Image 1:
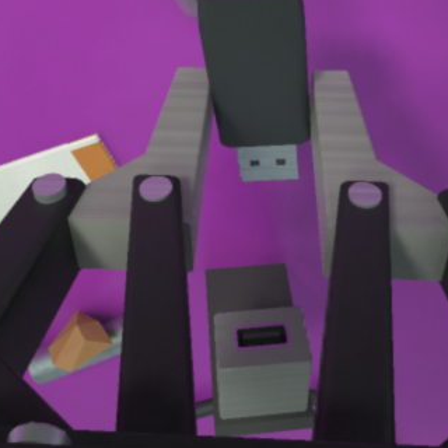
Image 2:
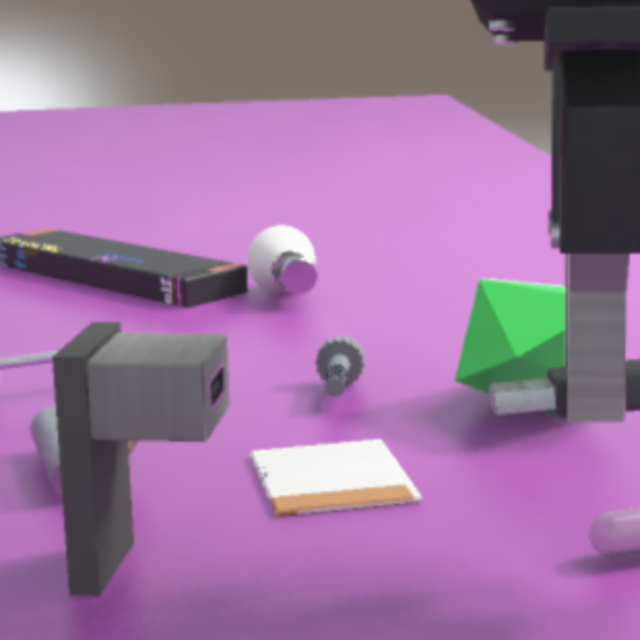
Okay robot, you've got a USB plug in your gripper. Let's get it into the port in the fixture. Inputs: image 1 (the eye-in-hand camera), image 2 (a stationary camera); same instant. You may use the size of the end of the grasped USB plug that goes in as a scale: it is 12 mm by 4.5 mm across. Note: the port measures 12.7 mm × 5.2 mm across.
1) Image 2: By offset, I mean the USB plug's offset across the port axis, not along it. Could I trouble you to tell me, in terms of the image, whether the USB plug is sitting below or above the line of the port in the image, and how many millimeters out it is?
Below, 1.9 mm
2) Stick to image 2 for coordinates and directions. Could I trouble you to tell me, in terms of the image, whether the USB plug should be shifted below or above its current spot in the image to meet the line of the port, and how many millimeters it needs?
Above, 1.9 mm
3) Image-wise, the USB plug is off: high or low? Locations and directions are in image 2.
Low
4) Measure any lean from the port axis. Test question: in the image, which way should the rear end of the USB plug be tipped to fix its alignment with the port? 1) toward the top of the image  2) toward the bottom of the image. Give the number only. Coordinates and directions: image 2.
2
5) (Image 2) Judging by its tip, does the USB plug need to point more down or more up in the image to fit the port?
up
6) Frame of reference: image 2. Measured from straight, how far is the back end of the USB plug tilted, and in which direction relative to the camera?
4.9°, away from the camera
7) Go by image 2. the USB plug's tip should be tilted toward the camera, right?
no
